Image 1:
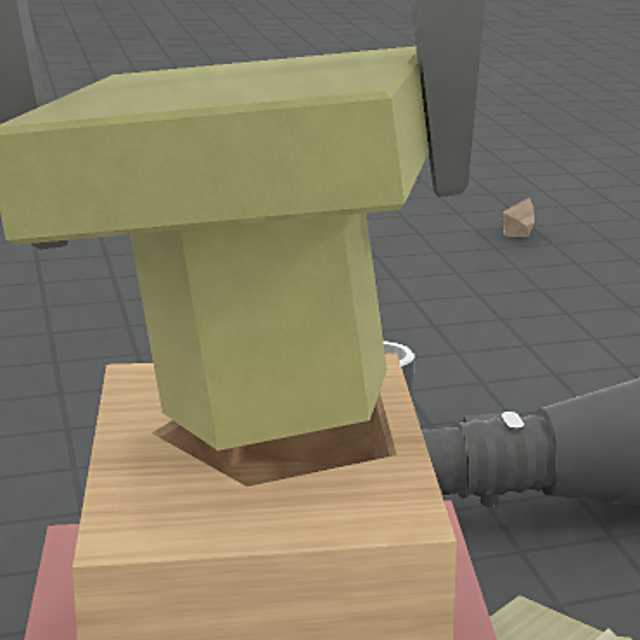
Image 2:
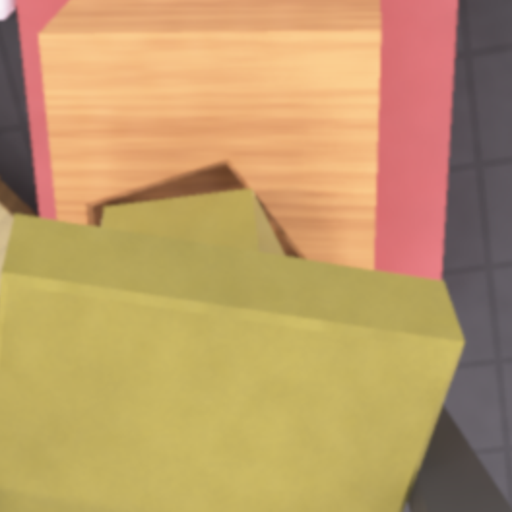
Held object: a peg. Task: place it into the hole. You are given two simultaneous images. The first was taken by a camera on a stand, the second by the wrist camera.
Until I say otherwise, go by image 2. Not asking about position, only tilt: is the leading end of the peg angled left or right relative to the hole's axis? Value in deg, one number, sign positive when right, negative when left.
-9
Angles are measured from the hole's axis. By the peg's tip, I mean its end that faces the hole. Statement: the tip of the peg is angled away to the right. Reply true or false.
false
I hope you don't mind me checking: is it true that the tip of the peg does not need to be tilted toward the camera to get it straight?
Yes
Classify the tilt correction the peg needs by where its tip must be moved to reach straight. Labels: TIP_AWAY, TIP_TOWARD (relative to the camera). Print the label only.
TIP_AWAY
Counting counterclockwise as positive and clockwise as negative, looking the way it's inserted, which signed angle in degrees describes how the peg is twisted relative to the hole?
-13°
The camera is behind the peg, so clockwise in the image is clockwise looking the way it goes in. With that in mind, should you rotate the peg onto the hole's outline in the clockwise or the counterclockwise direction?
Rotate it in the counterclockwise direction.
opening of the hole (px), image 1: (284, 426)
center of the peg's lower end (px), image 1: (281, 402)
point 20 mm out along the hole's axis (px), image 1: (283, 318)
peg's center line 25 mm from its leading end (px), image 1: (259, 261)
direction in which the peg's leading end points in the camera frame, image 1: [0.09, 0.96, 0.27]
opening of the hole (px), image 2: (192, 274)
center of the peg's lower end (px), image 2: (191, 285)
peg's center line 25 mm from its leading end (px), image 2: (193, 367)
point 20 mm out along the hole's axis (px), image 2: (177, 326)
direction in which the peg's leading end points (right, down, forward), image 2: [-0.01, -0.57, 0.82]
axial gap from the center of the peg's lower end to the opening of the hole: 4.6 mm
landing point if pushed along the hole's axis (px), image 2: (194, 274)
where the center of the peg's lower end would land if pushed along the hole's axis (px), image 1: (282, 426)
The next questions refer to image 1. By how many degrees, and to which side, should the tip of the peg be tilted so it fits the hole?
8° to the left
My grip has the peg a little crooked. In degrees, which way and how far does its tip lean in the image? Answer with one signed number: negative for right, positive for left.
-8°
